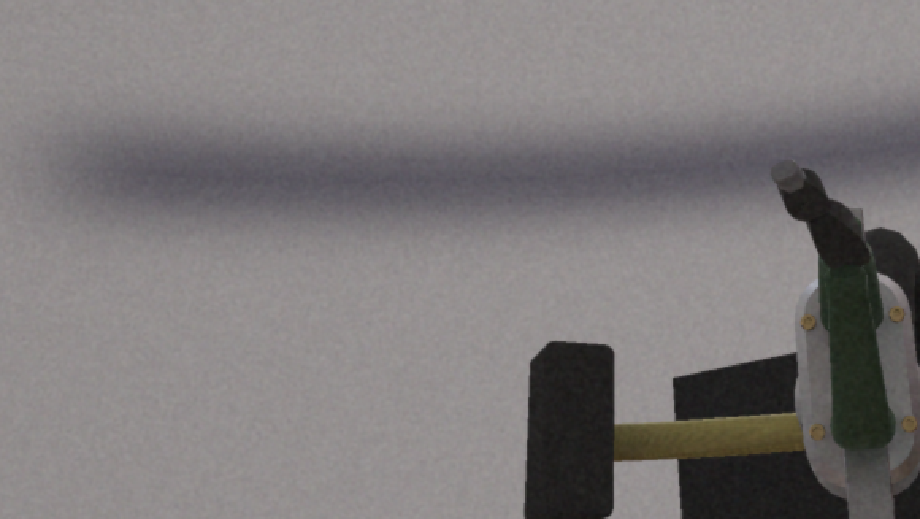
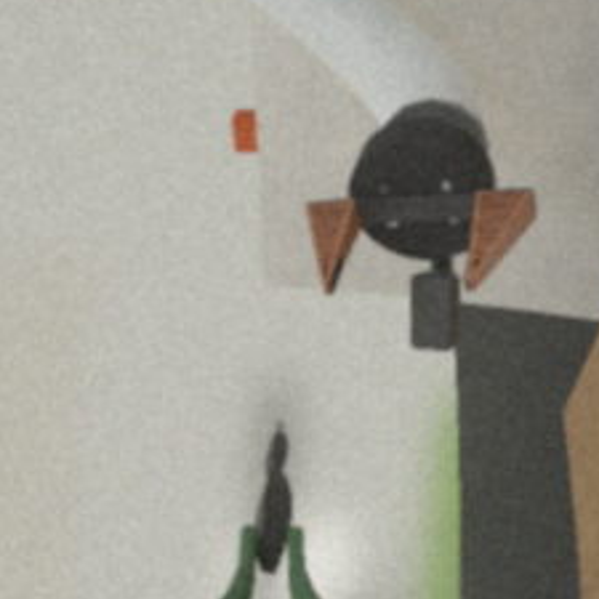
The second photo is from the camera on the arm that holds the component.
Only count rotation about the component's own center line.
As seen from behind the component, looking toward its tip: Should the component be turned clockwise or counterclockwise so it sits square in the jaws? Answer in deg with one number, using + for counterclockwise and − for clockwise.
16
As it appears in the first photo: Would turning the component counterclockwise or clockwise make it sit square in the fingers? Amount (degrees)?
clockwise, 16°
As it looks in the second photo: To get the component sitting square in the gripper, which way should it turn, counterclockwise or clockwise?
counterclockwise
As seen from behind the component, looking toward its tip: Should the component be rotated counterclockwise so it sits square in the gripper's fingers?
yes
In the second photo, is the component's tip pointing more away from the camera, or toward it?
away
